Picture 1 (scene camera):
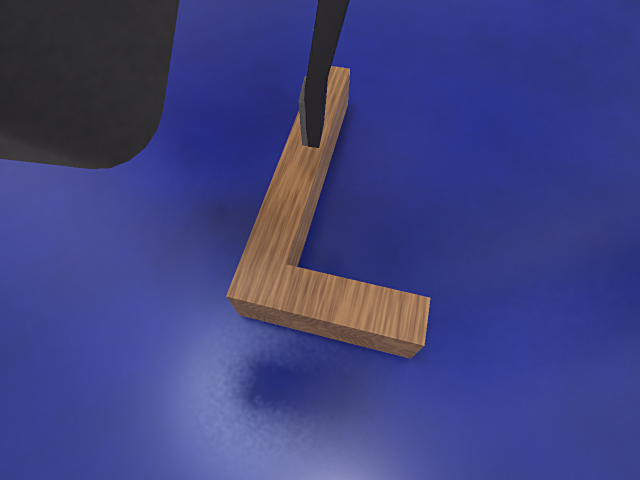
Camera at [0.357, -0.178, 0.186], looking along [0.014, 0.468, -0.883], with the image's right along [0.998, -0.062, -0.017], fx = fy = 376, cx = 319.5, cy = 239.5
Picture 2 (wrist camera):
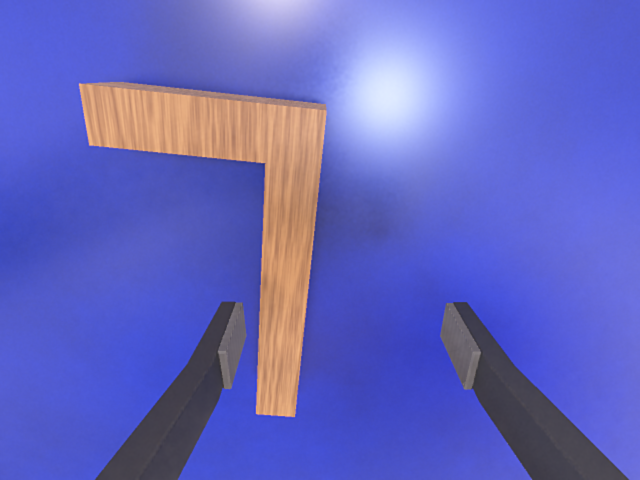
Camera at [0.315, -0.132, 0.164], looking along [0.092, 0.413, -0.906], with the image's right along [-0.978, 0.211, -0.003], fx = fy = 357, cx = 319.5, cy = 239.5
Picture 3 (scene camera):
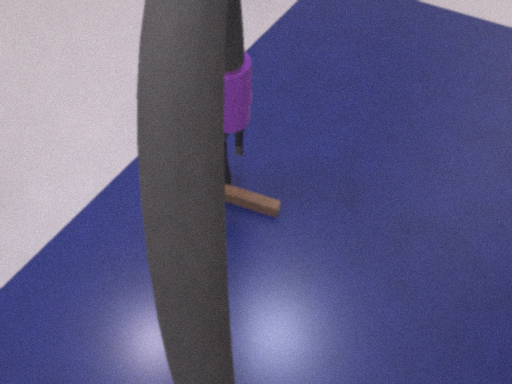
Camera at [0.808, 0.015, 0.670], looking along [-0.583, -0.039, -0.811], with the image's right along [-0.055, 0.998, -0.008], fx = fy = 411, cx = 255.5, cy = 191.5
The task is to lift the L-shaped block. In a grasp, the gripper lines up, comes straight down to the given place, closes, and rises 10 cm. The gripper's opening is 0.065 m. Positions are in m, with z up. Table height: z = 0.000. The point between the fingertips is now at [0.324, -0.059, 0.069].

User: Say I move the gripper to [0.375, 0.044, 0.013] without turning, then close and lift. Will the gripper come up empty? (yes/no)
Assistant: yes

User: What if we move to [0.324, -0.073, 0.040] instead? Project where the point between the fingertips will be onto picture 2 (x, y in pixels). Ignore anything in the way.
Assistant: [332, 242]

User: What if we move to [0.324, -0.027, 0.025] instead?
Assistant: [350, 313]

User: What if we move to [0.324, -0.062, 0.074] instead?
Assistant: [342, 320]

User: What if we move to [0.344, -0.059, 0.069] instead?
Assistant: [284, 329]

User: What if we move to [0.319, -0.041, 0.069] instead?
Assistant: [366, 357]

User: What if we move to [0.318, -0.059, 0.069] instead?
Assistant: [359, 316]

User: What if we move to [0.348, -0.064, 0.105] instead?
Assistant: [246, 413]

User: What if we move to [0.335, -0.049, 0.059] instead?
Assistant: [316, 328]
